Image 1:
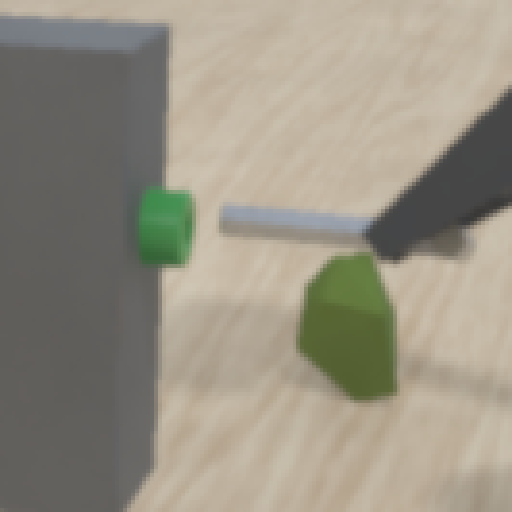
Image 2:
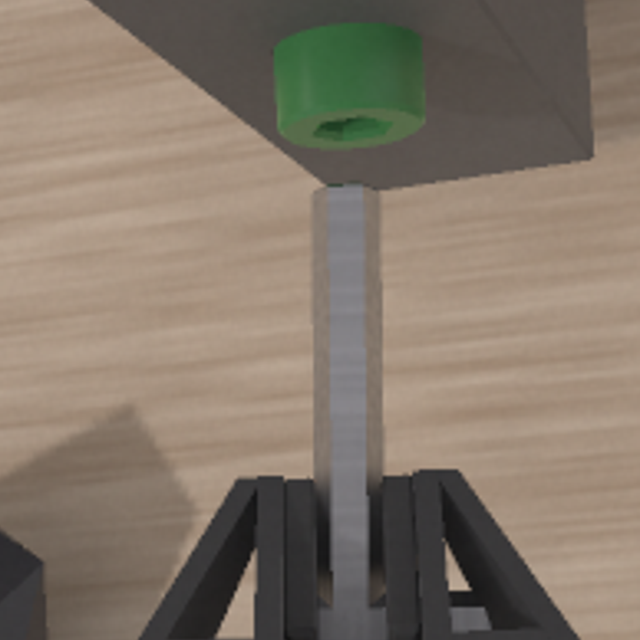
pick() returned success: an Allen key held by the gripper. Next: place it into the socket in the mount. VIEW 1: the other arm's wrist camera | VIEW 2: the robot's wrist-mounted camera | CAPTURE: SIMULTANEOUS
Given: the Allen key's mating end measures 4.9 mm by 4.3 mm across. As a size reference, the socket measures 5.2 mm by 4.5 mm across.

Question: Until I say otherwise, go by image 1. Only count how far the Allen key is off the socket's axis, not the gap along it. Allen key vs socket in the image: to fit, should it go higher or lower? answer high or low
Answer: low
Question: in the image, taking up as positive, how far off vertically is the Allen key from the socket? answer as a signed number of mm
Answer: +1.9 mm
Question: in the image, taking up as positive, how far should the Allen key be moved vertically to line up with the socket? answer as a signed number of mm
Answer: -1.9 mm
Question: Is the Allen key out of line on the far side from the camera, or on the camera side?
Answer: On the camera side, 0.7 mm.
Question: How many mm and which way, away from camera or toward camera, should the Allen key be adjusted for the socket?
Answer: 0.7 mm away from the camera.
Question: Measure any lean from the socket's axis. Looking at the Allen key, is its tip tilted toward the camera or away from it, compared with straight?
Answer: away
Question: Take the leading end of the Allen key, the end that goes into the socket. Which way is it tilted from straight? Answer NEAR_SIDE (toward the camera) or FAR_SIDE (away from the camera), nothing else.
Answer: FAR_SIDE
